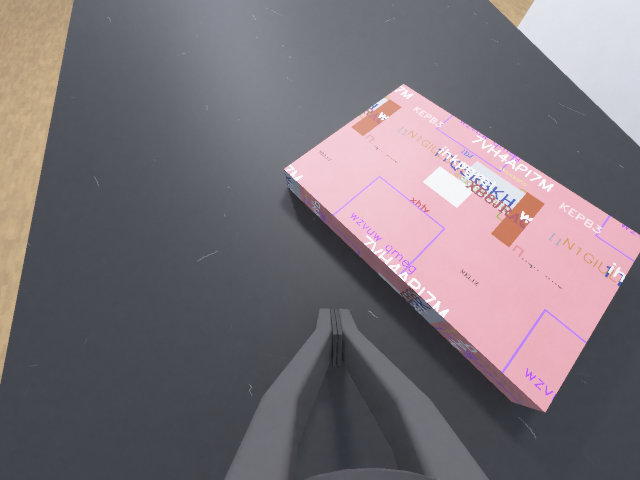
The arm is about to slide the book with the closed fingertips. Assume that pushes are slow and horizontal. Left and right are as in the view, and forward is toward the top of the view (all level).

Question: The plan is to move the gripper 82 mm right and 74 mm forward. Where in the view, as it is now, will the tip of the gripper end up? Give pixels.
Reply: (437, 220)

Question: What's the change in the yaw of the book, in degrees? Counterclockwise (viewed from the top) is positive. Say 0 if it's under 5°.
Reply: 0
